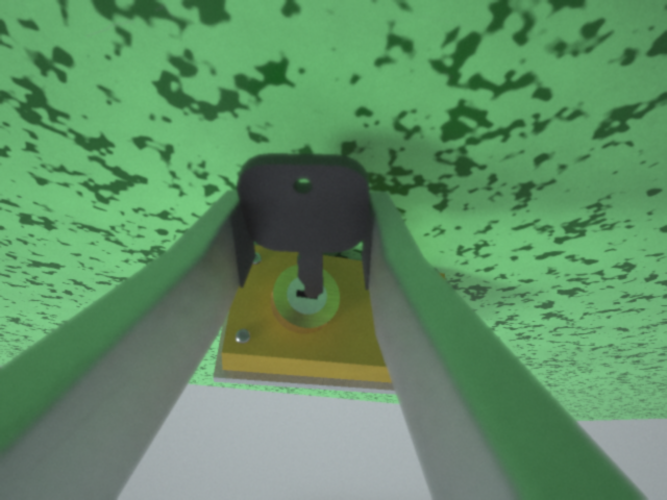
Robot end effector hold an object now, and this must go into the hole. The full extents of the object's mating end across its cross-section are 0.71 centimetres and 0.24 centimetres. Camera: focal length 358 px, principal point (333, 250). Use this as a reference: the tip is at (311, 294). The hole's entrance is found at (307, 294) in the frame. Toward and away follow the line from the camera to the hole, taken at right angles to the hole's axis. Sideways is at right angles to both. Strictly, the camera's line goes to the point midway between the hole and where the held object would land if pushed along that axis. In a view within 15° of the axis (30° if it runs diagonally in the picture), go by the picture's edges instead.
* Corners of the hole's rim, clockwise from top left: (296, 289), (318, 292), (317, 299), (295, 297)
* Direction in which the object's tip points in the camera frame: [-0.01, 0.61, 0.79]
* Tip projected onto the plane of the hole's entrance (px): (307, 302)
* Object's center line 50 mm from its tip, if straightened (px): (367, 200)
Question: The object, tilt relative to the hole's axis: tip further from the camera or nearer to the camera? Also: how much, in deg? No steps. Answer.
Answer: Nearer, 3 degrees
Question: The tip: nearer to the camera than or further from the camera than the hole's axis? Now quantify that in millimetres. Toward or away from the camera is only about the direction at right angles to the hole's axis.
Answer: Nearer, 2.4 mm
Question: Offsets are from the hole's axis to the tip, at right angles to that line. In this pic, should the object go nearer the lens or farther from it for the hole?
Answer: Farther
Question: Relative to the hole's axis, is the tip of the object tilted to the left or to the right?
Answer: Right
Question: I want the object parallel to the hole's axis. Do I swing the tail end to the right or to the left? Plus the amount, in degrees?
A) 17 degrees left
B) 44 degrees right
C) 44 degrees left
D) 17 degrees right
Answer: D
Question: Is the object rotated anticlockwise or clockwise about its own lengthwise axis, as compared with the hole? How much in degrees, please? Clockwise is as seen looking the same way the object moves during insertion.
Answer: 0 degrees
